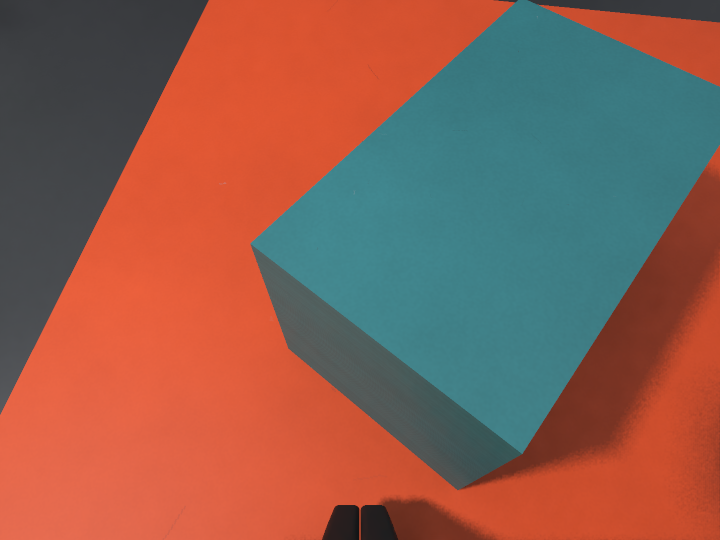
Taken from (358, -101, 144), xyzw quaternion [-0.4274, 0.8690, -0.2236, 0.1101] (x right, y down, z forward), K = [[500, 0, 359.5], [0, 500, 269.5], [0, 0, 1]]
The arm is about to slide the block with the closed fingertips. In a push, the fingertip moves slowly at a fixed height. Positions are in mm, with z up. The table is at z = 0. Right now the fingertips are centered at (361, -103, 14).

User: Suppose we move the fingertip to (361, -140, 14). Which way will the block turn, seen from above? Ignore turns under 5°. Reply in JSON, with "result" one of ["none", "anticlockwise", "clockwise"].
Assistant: {"result": "anticlockwise"}
